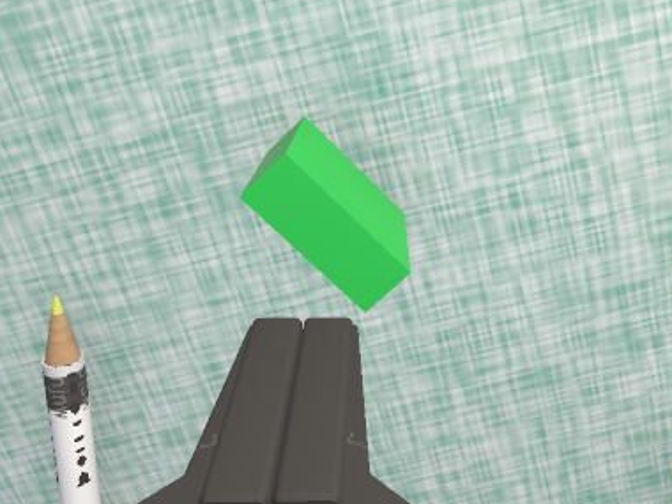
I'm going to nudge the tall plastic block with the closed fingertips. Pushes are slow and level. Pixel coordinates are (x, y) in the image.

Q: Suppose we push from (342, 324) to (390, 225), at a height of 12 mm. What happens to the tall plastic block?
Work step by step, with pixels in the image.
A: In the image, it goes mostly up.
The center of mass is at (332, 206). Projected to the push's height, it's at (335, 192).
The push's line passes right of the center of mass.
Pushing up, right of the center of mass, turns it counterclockwise.
Answer: It slides, and turns counterclockwise by about 35° (seen from above).
